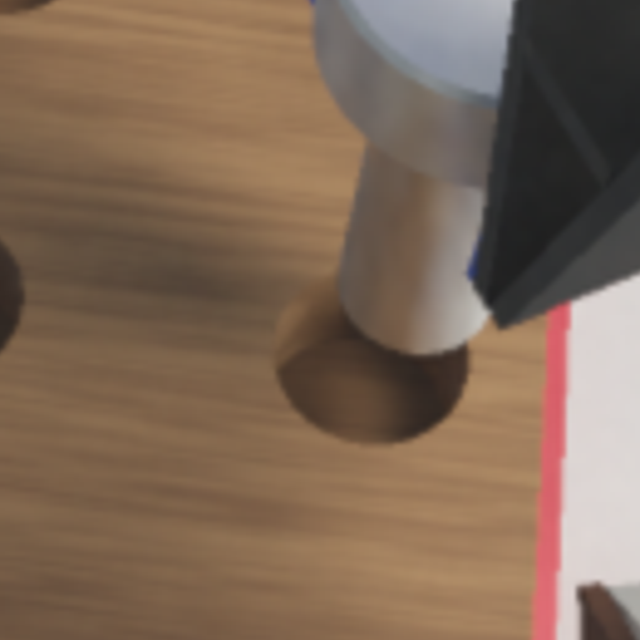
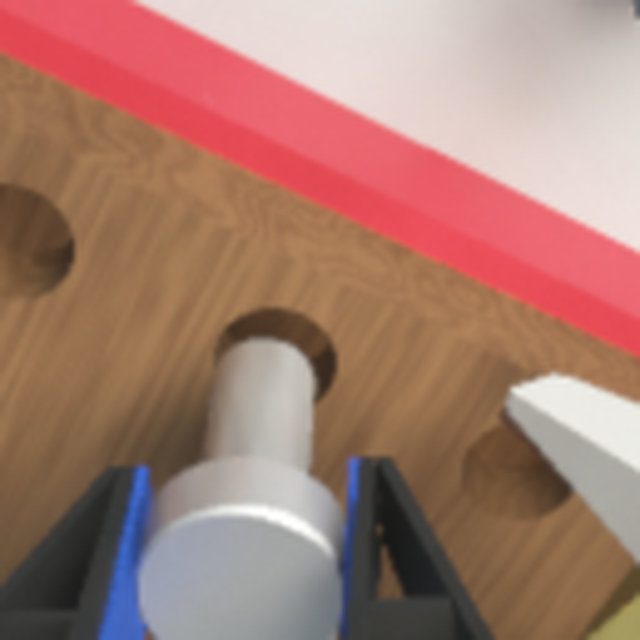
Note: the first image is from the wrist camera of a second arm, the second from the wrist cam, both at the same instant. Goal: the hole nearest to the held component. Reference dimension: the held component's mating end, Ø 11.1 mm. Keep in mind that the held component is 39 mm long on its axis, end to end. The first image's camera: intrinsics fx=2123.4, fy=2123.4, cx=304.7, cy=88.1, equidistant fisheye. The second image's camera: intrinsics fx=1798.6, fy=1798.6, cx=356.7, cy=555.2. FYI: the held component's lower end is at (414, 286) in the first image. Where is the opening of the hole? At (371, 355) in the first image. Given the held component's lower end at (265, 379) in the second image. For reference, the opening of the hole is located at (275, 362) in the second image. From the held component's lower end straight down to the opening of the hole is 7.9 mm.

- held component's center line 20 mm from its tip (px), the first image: (459, 136)
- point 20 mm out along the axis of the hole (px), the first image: (408, 217)
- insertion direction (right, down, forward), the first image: [-0.09, 0.55, 0.83]
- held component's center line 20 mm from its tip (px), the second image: (253, 481)
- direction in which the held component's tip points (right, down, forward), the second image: [0.02, -0.60, 0.80]
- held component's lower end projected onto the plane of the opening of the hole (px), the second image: (269, 343)
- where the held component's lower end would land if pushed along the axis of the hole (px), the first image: (400, 337)
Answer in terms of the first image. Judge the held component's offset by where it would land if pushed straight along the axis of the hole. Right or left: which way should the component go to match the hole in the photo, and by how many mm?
Left, 2 mm
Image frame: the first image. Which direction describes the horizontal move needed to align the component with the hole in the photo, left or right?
Left
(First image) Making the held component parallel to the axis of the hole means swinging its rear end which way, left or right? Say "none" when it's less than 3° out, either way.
none
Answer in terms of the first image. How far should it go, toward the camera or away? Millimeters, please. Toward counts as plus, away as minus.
+2 mm
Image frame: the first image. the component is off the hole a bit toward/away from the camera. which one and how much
away, 2 mm
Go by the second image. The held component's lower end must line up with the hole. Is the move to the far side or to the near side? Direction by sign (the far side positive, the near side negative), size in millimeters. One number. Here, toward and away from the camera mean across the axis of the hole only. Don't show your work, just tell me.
2
